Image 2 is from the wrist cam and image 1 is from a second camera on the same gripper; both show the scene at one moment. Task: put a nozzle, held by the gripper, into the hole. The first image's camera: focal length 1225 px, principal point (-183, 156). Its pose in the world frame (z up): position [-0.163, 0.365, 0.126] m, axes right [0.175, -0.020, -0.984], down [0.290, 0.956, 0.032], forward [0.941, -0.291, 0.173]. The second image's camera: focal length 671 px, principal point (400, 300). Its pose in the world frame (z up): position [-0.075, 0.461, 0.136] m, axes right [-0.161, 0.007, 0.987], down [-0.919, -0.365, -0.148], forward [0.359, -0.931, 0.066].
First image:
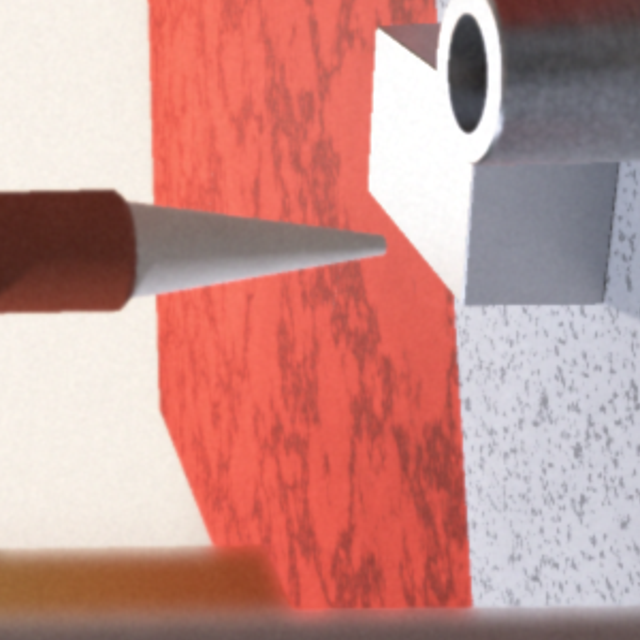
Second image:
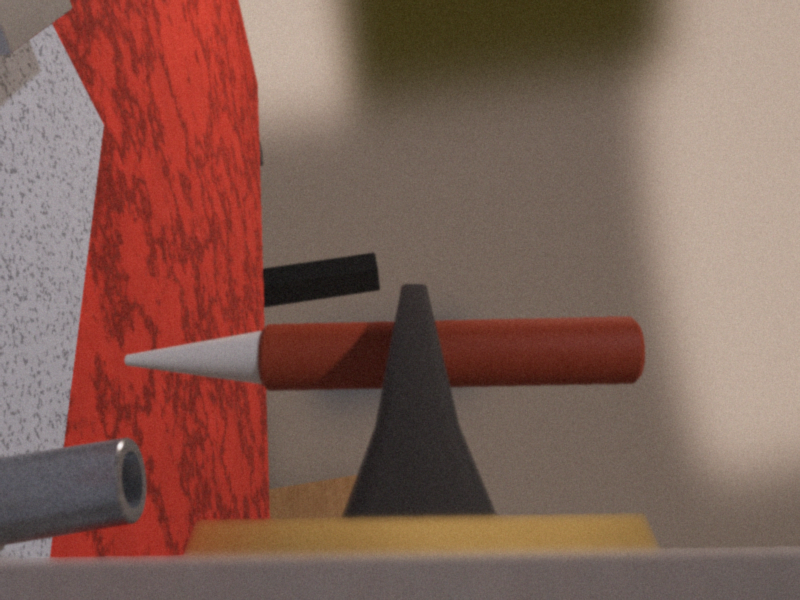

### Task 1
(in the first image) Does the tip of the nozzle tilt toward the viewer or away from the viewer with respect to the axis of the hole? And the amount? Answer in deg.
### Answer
away, 9 deg

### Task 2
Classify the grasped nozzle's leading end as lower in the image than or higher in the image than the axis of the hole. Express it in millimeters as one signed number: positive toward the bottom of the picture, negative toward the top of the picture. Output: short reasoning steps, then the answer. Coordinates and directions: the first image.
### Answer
Tip at (382, 244), hole at (466, 73)
Gap along the axis ≈ 3.2 mm
Pushed straight in, it lands at (415, 243)
Its miss has a component of 167.9 px toward the bottom of the picture
Scale that way ≈ 10.35 px/mm
Offset = 167.9 / 10.35 = 16.2 mm
Answer: 16.2

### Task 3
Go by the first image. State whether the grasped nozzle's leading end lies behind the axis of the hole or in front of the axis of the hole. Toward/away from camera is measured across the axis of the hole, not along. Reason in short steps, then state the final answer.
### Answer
The first image: tip at (382, 244), hole at (466, 73)
The second image: tip at (126, 360), hole at (132, 479)
Let g be the gap along the axis, d the offset away from the first image's camera, and s the offset downward in the first image
s ≈ 16.2 mm
In the first image it looks 8.0 mm out along the axis: 0.95 g + 0.31 d - 0.02 s = 8.0
In the second image it looks -22.5 mm across the axis (down is positive): -0.9 d - 0.43 s = -22.5
Solving: g = 3.1 mm, d = 17.3 mm
Answer: behind
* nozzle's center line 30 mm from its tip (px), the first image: (92, 250)
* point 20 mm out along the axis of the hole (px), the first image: (234, 83)
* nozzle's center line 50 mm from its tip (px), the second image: (385, 354)
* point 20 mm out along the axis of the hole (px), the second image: (234, 463)
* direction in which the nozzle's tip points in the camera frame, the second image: [-1.00, 0.02, 0.02]
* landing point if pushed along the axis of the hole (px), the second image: (110, 362)
